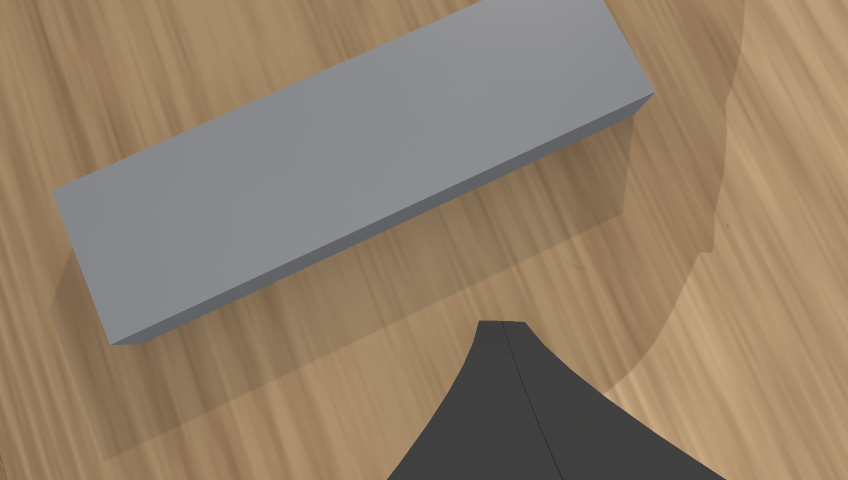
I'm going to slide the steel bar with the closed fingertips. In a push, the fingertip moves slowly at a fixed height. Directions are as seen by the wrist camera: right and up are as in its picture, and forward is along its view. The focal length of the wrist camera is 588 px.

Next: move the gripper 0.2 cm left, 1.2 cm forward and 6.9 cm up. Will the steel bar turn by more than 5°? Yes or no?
Yes
